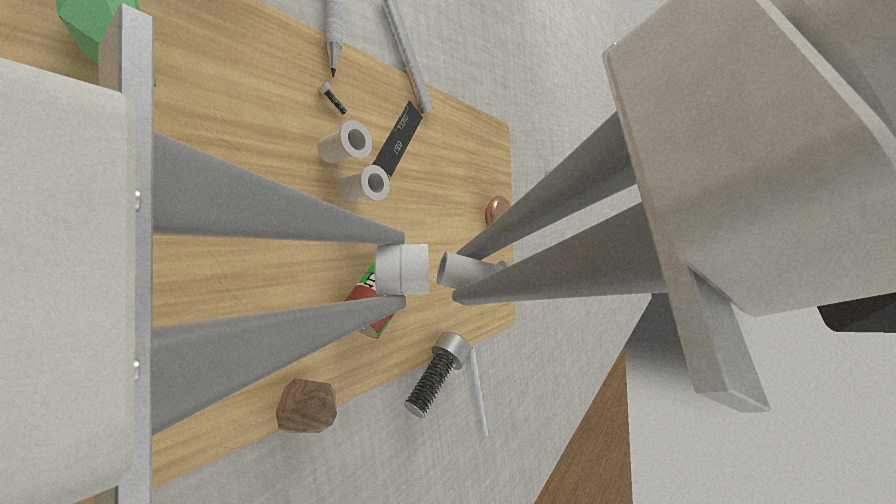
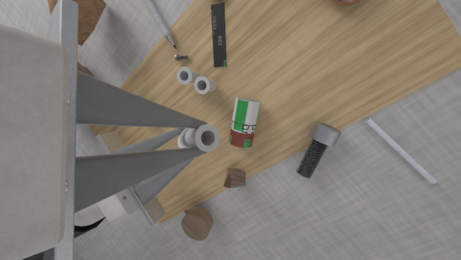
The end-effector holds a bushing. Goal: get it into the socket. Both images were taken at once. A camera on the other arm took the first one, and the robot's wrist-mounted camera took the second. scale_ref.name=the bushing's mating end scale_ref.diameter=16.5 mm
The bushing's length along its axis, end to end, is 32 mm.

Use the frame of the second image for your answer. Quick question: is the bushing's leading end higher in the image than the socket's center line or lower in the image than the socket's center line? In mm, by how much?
higher, 0.3 mm
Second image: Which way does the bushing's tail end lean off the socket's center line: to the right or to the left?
right
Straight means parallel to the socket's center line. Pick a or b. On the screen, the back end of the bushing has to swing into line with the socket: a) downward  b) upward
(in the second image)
b
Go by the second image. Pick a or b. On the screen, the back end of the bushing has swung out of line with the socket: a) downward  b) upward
a
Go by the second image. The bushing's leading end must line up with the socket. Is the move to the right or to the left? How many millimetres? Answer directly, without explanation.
0.0 mm
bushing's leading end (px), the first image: [441, 268]
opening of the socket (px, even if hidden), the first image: [427, 269]
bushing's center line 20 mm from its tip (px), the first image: [479, 277]
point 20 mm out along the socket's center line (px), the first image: [468, 267]
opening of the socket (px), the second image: [191, 138]
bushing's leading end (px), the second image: [192, 137]
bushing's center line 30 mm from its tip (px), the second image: [207, 137]
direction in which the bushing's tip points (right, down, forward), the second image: [-0.58, 0.02, 0.82]
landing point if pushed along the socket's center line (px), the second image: [191, 138]
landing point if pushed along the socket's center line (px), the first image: [427, 268]
